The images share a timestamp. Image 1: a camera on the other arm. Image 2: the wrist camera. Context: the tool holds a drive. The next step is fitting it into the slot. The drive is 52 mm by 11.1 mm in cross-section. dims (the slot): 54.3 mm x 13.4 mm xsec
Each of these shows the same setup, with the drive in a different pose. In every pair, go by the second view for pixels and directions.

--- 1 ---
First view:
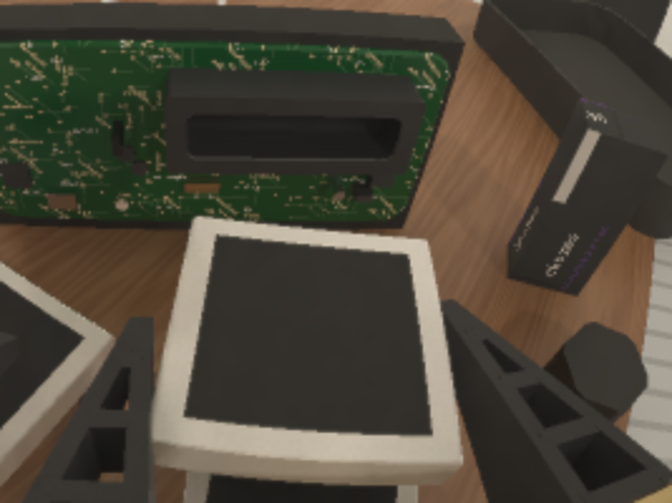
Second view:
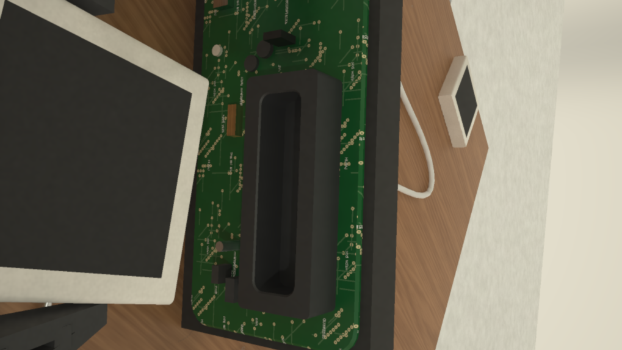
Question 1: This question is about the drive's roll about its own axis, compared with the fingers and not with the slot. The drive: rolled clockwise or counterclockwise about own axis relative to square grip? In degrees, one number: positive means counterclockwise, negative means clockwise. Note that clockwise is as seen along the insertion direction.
0
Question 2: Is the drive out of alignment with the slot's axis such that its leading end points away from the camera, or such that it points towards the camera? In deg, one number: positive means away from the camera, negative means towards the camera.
2
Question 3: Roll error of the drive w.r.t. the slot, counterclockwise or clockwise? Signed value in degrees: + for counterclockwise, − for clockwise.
0
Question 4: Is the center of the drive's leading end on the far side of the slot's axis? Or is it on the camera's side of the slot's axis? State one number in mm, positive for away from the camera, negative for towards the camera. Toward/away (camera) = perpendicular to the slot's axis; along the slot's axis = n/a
6.8
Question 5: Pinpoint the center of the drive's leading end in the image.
(175, 186)
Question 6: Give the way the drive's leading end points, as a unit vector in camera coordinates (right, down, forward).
[0.50, 0.21, 0.84]

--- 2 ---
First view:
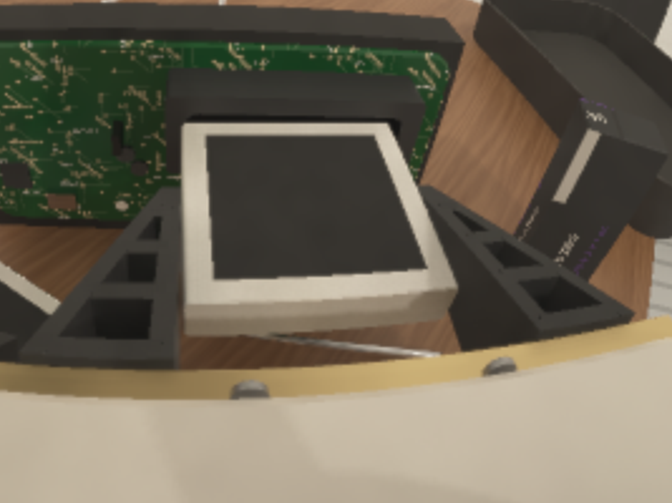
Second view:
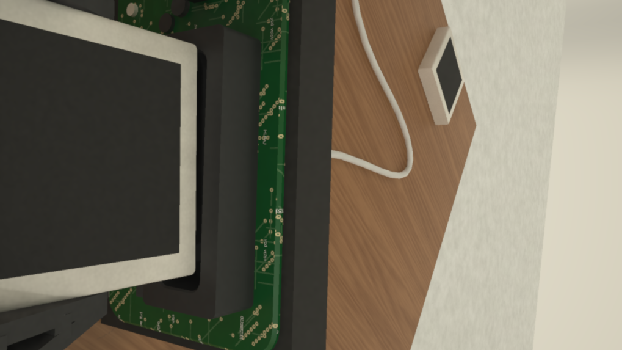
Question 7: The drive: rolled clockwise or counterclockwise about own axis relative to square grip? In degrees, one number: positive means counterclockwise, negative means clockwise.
0
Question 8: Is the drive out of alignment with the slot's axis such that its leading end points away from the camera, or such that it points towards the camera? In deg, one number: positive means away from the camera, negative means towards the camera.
0
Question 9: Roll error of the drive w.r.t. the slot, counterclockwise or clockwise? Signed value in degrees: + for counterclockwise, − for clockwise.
1
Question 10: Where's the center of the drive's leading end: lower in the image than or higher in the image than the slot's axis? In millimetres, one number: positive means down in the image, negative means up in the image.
-2.6
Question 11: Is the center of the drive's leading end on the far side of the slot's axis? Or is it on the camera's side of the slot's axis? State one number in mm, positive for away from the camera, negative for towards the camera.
0.0
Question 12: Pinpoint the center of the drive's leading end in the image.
(180, 159)
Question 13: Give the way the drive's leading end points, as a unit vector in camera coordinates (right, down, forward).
[0.55, 0.01, 0.83]

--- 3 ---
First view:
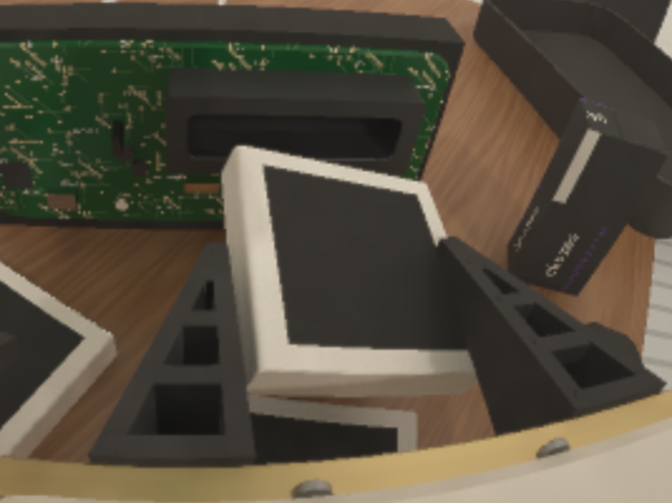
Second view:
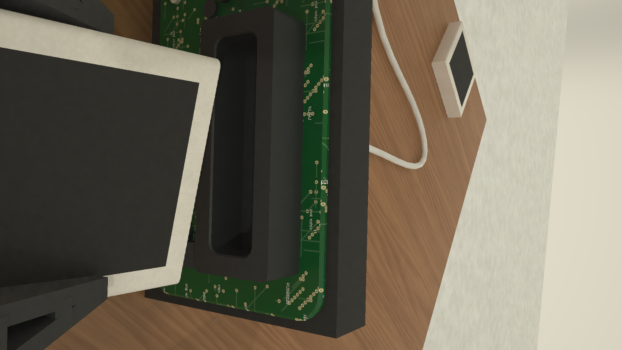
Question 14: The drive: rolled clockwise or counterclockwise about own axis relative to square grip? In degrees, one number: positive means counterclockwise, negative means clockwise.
-16
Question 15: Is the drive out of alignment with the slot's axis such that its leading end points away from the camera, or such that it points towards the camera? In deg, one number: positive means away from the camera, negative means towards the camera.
-5
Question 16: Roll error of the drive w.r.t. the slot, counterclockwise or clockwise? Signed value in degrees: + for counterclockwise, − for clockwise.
-16
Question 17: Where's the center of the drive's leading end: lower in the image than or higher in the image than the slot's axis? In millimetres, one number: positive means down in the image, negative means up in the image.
7.0
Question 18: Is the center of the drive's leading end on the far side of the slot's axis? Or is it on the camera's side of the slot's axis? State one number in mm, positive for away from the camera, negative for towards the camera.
1.9
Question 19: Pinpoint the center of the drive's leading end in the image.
(185, 170)
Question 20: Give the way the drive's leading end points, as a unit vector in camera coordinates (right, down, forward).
[0.63, 0.00, 0.78]

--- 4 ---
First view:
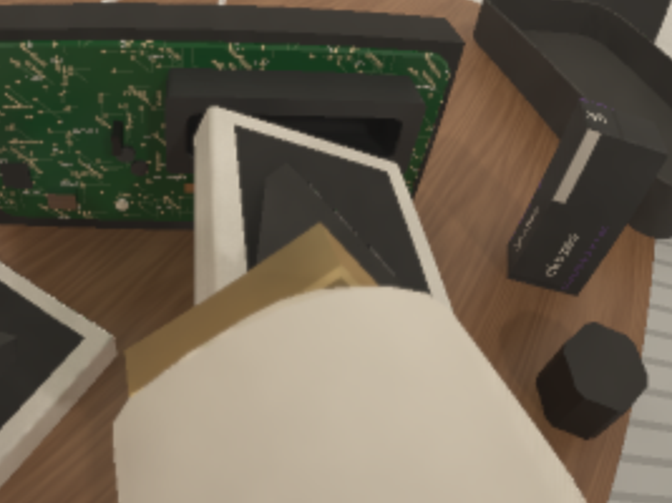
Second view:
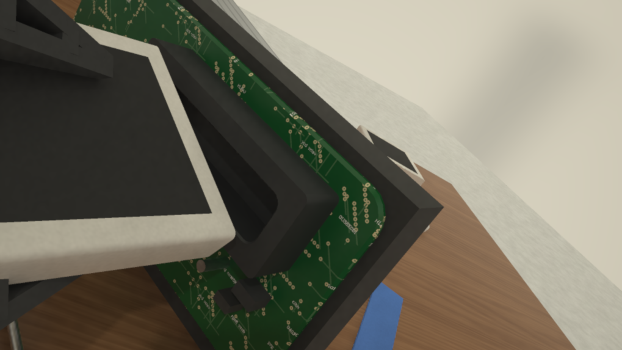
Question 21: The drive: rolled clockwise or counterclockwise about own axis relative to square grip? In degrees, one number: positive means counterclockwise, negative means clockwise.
31
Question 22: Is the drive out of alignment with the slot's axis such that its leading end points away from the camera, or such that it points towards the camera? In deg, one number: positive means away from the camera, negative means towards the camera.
0
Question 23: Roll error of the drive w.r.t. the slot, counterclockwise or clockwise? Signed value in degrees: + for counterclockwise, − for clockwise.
-19
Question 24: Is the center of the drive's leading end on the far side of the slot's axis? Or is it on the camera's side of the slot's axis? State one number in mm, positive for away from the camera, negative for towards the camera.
-0.6
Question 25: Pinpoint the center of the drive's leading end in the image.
(180, 146)
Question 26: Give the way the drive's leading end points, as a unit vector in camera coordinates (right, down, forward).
[0.56, 0.03, 0.83]

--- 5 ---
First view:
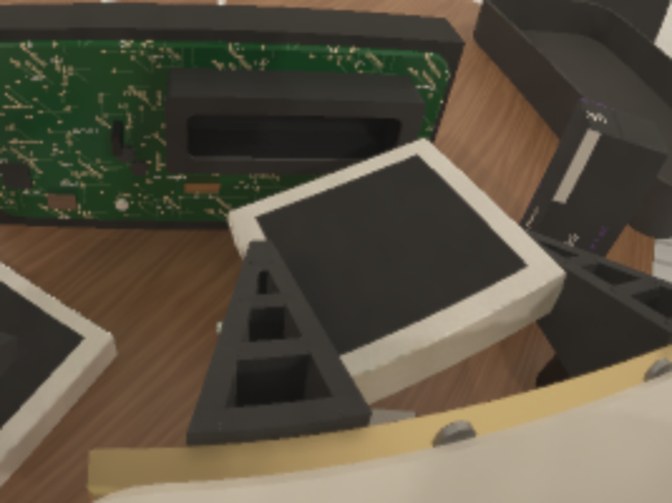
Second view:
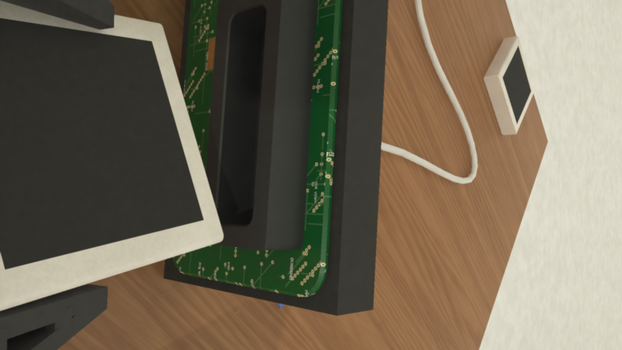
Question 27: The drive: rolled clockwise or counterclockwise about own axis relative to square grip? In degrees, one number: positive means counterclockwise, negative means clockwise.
17
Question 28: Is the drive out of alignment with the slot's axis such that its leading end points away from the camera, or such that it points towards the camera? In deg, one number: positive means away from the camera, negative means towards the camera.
12
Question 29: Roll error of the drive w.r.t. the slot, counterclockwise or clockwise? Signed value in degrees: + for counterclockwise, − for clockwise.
16
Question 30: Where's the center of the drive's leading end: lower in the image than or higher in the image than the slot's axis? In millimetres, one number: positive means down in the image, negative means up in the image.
8.2
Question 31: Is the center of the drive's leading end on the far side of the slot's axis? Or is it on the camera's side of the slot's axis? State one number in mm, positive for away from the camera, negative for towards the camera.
2.4
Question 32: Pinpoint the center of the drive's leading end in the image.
(177, 137)
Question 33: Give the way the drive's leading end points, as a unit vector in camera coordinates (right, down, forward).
[0.52, -0.10, 0.85]
